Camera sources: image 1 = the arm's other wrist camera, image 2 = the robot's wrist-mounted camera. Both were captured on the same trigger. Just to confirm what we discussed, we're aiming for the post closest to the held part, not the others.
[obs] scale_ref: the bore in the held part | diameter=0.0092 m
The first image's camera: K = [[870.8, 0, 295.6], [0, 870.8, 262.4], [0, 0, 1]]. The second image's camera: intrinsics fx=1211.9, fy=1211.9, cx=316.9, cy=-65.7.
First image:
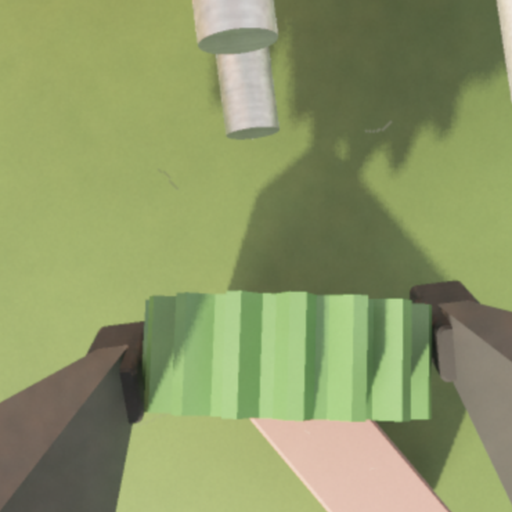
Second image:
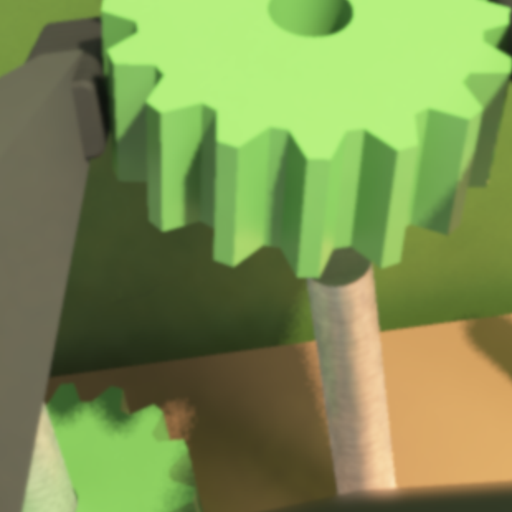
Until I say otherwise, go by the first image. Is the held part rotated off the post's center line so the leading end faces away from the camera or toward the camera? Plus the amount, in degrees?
away, 4°
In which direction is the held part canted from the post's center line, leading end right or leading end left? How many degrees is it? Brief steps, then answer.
Leading end at [289, 304]
10 mm back along its center line: [287, 370]
If it were straight, that would be at [297, 369]
The difference has a component of 10.2 px left
At about 6.53 px/mm, that's 10.2 / 6.53 = 1.6 mm
Its tail end leans asin(1.6 / 10) = 9° that way, so its leading end points right
Final answer: right, 9°
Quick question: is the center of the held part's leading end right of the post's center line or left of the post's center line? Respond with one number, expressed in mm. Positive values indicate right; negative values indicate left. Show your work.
Leading end at [289, 304], post at [252, 133]
Gap along the axis ≈ 28.5 mm
Pushed straight on, it lands at [265, 123]
Its miss has a component of 13.9 px right
Scale that way ≈ 6.28 px/mm
Offset = 13.9 / 6.28 = 2.2 mm
Final answer: 2.2
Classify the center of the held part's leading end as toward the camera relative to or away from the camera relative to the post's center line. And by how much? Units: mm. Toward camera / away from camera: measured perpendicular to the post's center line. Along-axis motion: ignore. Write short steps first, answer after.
The first image: leading end at [289, 304], post at [252, 133]
The second image: leading end at [301, 123], post at [338, 261]
Let g be the gap along the axis, d the offset away from the first image's camera, and s the offset to the right in the first image
s ≈ 2.2 mm
In the first image it looks 26.7 mm out along the axis: 0.98 g + 0.21 d = 26.7
In the second image it looks 15.5 mm out along the axis: 0.69 g + 0.73 d - 0.01 s = 15.5
Solving: g = 28.5 mm, d = -5.6 mm
Final answer: toward, 5.6 mm
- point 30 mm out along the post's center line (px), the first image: [276, 316]
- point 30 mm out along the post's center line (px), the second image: [315, 80]
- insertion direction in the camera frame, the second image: [0.10, 0.85, 0.52]
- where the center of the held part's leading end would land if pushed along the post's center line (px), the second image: [325, 296]
